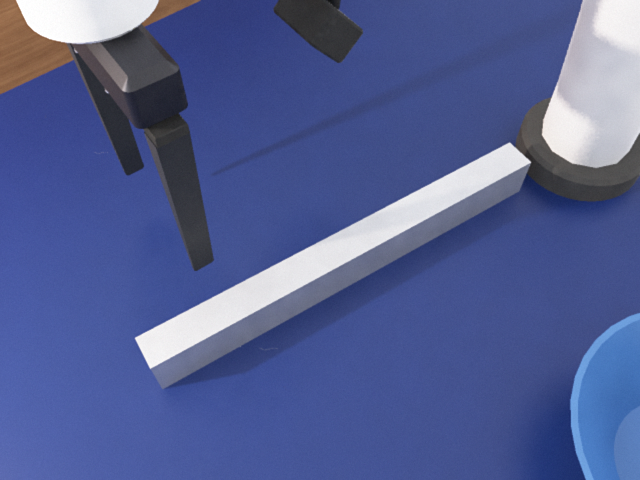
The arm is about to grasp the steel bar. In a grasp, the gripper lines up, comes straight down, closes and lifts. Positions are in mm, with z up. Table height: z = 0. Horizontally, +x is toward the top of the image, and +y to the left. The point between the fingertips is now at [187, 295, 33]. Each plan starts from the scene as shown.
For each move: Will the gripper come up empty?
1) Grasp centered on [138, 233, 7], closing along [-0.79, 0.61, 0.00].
Yes.
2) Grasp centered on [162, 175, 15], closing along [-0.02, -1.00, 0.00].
Yes.
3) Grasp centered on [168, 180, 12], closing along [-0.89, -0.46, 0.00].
No.
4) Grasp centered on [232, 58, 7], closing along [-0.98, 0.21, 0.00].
Yes.
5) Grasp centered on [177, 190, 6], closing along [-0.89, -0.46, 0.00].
No.
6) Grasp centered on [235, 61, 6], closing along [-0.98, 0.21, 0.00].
Yes.
